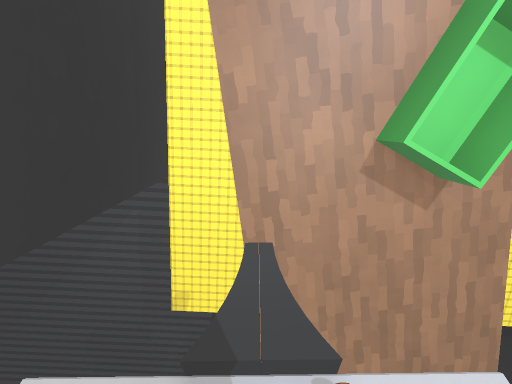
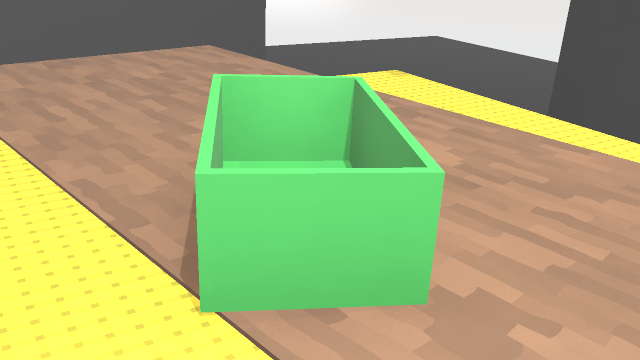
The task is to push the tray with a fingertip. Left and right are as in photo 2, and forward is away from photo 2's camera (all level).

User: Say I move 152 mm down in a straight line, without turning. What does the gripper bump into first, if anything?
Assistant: The table
